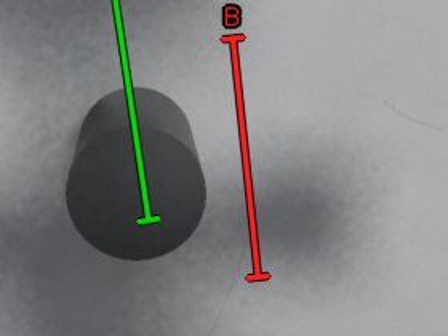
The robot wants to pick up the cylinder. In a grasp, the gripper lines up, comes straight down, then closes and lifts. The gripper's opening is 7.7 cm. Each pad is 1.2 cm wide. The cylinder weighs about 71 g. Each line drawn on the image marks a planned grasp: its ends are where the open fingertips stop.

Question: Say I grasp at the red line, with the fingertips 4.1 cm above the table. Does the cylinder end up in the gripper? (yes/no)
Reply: no
